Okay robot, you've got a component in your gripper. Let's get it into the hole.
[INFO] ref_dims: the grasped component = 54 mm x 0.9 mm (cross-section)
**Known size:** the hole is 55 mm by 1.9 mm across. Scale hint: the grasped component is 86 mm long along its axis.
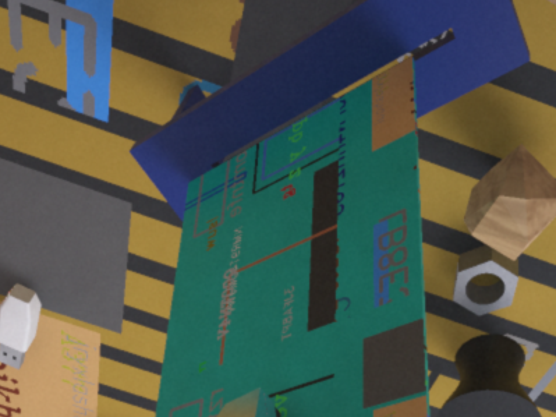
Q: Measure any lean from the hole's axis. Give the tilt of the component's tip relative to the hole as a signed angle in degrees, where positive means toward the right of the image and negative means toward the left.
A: -12°

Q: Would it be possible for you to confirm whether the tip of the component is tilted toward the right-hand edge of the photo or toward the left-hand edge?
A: It is tilted toward the left-hand edge.

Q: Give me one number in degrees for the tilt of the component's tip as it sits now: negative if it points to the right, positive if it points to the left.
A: +12°

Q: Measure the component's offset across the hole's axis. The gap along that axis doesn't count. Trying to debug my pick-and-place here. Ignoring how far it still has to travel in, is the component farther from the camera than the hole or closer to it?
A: Farther

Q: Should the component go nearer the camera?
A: Yes

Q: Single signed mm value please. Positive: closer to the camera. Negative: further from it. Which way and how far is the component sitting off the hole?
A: -5.8

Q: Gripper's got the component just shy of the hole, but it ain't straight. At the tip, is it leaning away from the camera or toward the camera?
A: Toward

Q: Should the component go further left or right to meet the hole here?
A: right

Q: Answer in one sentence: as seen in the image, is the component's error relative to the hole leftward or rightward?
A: Its error is leftward.

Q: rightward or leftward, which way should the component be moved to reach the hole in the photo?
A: rightward
